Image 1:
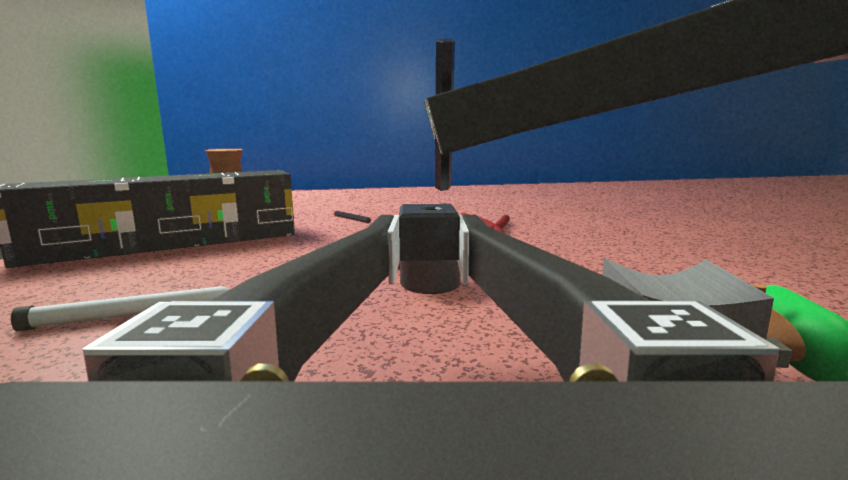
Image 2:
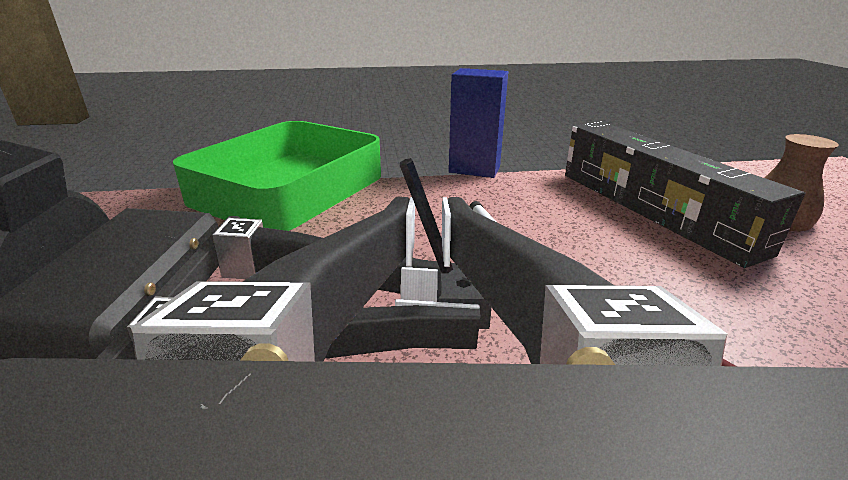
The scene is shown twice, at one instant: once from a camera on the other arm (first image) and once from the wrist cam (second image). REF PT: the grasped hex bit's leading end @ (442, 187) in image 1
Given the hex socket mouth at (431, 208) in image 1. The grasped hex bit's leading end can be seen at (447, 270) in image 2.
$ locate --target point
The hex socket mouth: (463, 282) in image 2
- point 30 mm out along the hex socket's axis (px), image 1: (431, 119)
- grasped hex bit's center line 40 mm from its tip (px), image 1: (445, 61)
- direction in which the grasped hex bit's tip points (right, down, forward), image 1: [0.01, 0.83, 0.55]
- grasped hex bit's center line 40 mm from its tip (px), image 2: (411, 176)
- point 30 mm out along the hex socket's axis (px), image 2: (466, 214)
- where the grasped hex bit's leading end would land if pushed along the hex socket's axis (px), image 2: (446, 287)
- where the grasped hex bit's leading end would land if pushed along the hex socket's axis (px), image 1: (442, 211)

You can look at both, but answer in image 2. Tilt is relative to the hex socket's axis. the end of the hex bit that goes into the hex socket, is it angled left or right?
right

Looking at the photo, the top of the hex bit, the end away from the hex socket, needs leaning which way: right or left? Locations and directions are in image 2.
right

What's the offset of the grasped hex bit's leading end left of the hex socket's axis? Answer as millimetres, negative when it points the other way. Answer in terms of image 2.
6

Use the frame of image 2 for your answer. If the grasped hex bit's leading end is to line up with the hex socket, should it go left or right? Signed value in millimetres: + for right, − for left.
6

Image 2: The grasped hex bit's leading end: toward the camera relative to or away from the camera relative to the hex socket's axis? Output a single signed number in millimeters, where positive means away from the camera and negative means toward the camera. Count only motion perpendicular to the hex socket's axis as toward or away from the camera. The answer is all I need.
-4

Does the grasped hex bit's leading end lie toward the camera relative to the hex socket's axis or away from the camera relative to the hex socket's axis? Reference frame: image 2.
toward

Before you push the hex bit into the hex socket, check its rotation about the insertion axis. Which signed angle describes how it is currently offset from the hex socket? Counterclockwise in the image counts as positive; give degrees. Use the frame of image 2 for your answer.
+9°

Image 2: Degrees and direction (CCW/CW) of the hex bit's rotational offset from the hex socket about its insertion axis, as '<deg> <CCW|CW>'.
9 CCW

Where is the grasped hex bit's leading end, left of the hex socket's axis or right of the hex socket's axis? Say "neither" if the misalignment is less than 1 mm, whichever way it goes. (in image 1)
right

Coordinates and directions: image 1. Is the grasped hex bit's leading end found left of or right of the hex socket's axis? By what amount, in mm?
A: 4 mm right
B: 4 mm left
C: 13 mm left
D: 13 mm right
A
